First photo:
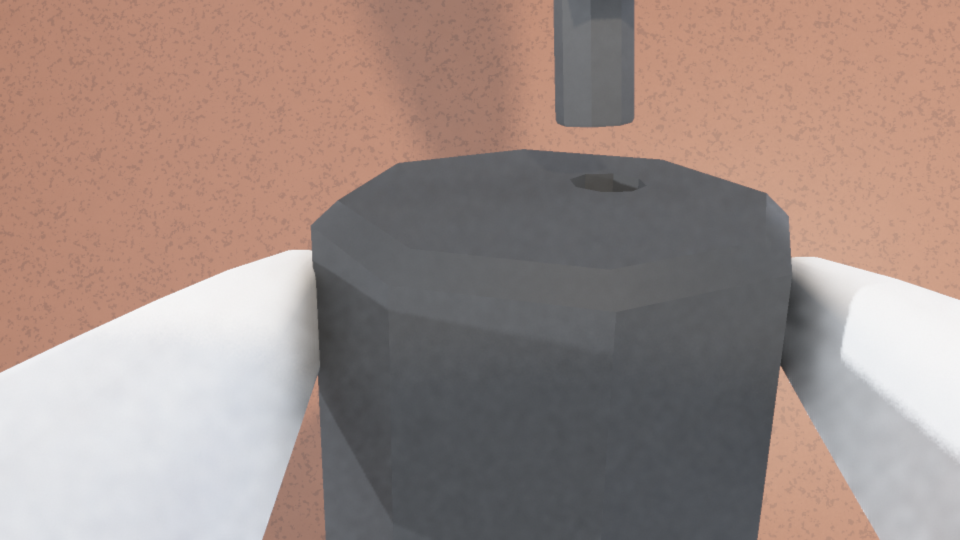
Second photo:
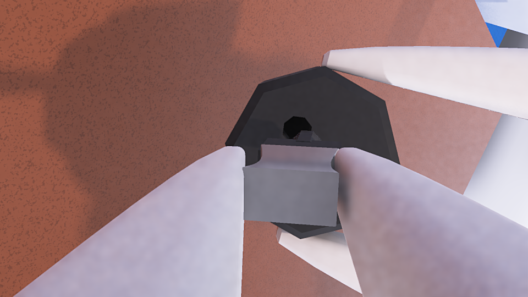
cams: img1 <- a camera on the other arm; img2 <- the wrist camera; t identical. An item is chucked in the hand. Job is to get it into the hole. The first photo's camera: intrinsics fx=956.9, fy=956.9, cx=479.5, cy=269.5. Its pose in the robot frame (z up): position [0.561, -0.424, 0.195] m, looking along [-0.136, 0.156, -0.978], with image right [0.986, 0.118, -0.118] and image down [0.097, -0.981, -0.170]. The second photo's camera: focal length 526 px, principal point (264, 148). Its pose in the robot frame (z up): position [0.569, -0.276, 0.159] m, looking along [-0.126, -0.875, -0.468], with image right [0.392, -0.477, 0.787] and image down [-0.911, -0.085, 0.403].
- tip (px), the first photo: (594, 123)
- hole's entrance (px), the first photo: (607, 182)
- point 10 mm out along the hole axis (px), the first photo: (613, 83)
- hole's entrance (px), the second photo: (297, 130)
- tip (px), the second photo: (306, 144)
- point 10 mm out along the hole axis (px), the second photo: (297, 135)
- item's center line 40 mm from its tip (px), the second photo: (293, 184)
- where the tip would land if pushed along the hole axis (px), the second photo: (305, 140)
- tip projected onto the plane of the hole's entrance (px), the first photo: (590, 189)
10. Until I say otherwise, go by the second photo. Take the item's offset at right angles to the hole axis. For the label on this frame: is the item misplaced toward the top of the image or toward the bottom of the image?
Bottom
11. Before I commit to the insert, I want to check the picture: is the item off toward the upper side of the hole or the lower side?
It's off toward the lower side in the picture.
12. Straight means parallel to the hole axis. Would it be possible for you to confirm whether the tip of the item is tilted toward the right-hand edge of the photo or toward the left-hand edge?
It is tilted toward the right-hand edge.
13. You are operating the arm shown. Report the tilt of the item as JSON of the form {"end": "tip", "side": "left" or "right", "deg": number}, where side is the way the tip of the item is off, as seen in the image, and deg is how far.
{"end": "tip", "side": "right", "deg": 5}
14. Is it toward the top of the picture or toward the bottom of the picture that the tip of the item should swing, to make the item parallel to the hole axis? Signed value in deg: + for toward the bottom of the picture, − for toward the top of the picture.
2
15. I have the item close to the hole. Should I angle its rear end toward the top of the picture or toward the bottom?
Top
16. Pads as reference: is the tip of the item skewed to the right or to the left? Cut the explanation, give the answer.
right
